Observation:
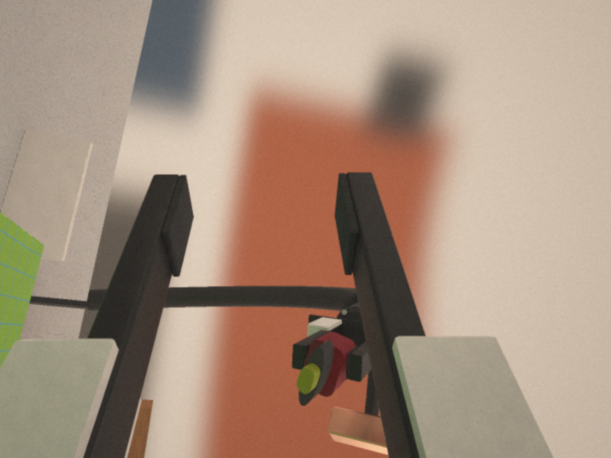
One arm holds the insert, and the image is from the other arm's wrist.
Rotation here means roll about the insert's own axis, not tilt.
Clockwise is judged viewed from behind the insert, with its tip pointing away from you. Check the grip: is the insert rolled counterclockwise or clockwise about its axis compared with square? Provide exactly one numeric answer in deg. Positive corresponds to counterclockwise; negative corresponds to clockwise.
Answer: 15
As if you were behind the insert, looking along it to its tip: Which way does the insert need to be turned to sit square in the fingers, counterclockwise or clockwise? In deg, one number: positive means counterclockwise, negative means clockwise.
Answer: -15
